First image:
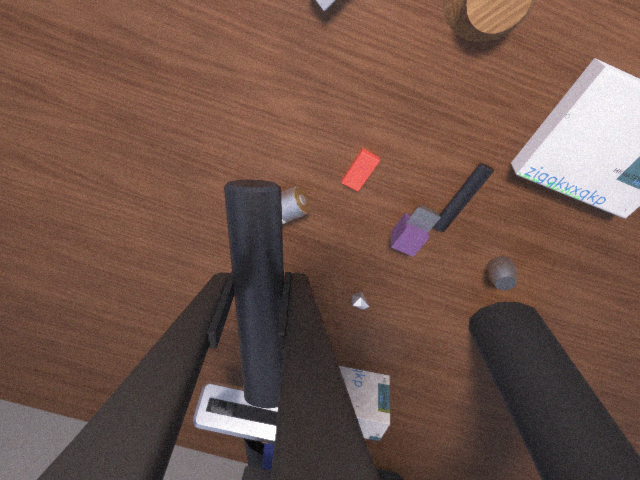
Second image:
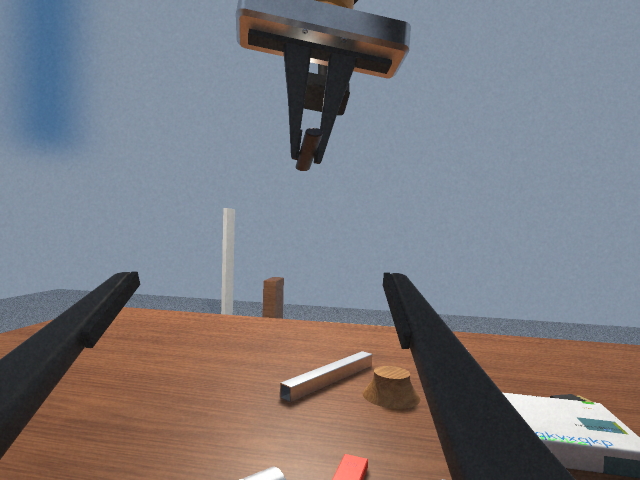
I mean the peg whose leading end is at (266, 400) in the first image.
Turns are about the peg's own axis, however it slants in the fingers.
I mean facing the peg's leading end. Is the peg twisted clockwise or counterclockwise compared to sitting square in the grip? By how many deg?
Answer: counterclockwise, 7.5 degrees
